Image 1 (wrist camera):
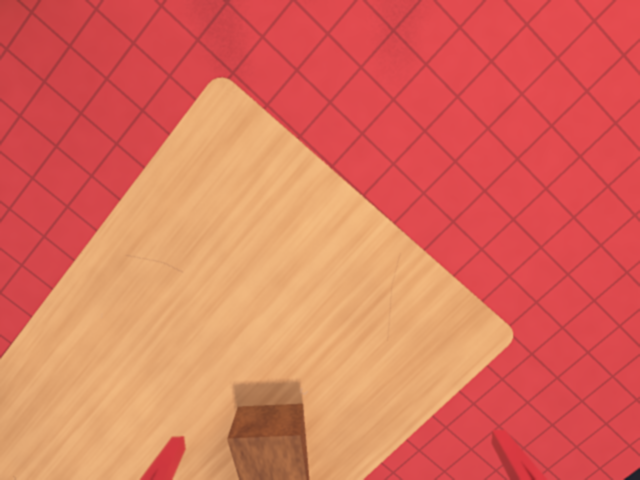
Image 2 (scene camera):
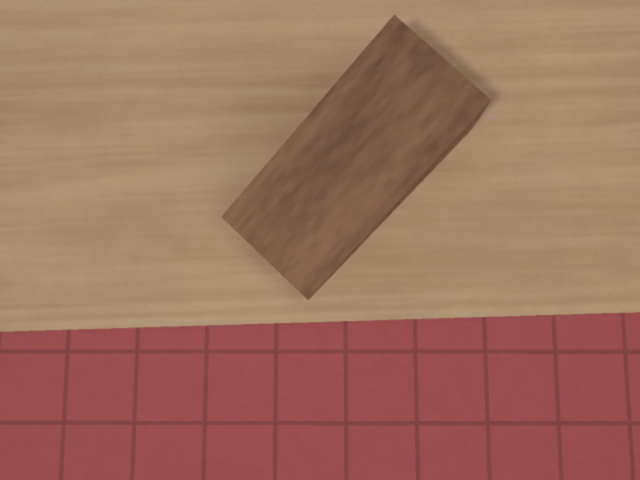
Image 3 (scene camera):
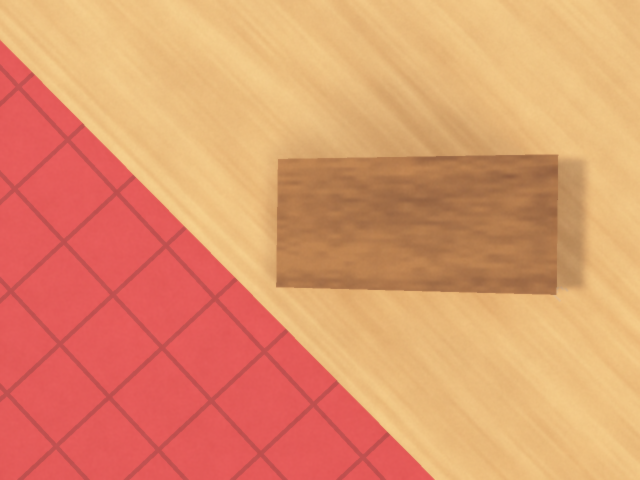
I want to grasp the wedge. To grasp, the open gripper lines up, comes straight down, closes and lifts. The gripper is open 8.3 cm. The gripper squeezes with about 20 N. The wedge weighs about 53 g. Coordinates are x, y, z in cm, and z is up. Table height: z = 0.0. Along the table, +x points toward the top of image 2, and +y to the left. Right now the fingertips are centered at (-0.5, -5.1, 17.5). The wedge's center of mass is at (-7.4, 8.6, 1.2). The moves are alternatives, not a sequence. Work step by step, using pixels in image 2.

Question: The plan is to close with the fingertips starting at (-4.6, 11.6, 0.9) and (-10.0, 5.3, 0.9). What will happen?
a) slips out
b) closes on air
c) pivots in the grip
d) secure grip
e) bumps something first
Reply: Open fingertips: (297, 75) and (456, 208)
Their height above the table: 0.9 cm
Way in: clear.
The fingers overlap it by 1.6 cm from their tips.
Width at the pads: 4.7 cm
Once gripped, the pads press on it head-on.
Weight: about 53 g
Center of mass: (373, 141), 0.2 cm horizontally from the middle of where it's gripped
The pads can hold that.
Answer: d

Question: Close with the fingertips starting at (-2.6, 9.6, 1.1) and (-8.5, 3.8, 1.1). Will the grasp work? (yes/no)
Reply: Open fingertips: (345, 27) and (495, 169)
Their height above the table: 1.1 cm
Way in: clear.
The fingers overlap it by 2.1 cm from their tips.
Width at the pads: 4.7 cm
Once gripped, the pads press on it head-on.
Weight: about 53 g
Center of mass: (373, 141), 2.6 cm horizontally from the middle of where it's gripped
The pads can hold that.
Answer: yes

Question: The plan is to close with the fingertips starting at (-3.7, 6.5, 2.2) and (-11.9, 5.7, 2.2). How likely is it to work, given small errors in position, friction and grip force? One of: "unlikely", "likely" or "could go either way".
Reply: Open fingertips: (426, 40) and (454, 252)
Their height above the table: 2.2 cm
Way in: clear.
The fingers overlap it by 1.2 cm from their tips.
They meet a corner or a slope.
That's too steep for friction to hold.
Answer: unlikely

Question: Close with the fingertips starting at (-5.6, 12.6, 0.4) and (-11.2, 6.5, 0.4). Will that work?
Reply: Open fingertips: (273, 103) and (425, 241)
Their height above the table: 0.4 cm
Way in: clear.
The fingers overlap it by 1.5 cm from their tips.
Width at the pads: 4.7 cm
Once gripped, the pads press on it head-on.
Weight: about 53 g
Center of mass: (373, 141), 1.4 cm horizontally from the middle of where it's gripped
The pads can hold that.
Answer: Yes.
